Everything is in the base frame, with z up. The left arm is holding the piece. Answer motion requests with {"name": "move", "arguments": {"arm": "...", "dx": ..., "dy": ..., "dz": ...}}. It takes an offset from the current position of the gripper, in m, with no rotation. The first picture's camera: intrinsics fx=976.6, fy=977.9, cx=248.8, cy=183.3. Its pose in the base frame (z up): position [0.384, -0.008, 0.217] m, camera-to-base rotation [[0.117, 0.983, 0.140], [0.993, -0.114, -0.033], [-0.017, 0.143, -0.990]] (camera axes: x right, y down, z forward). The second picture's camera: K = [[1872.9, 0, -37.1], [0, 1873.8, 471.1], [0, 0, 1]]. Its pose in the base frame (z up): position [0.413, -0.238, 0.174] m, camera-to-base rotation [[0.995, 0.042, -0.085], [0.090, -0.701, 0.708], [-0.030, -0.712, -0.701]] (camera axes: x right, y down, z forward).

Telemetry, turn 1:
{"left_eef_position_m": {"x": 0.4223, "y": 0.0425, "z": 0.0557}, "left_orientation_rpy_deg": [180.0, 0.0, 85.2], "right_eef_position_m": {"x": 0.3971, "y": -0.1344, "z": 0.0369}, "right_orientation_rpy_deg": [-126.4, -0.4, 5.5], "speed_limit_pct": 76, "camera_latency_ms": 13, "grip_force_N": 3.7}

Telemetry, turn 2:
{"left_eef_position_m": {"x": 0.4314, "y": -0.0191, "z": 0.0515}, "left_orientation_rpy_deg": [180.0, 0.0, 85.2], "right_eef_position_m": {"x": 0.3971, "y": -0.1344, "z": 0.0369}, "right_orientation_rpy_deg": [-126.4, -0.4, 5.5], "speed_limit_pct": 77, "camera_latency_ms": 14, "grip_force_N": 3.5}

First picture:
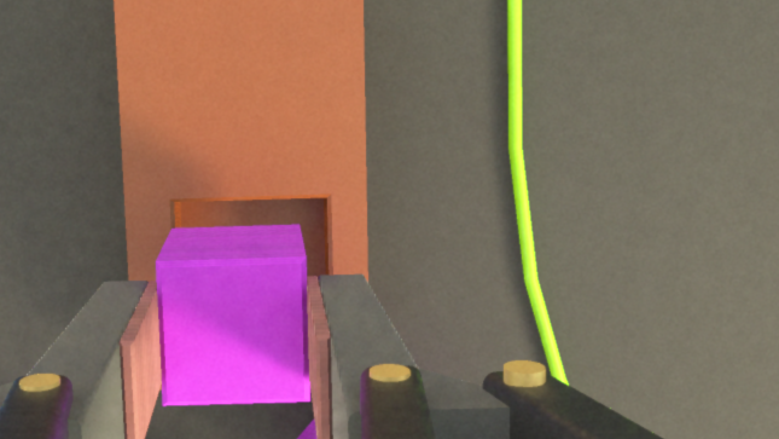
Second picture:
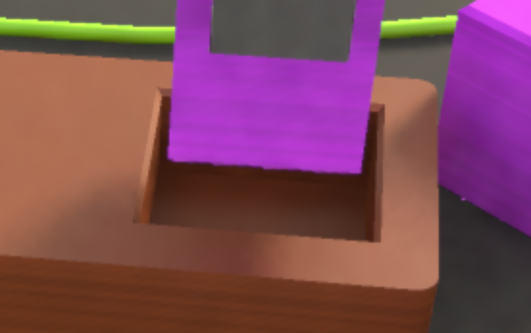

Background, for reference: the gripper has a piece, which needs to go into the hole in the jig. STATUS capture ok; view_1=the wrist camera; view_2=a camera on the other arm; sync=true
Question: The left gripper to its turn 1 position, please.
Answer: {"name": "move", "arguments": {"arm": "left", "dx": -0.0091, "dy": 0.0616, "dz": 0.0042}}

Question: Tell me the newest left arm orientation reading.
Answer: [180.0, 0.0, 85.2]
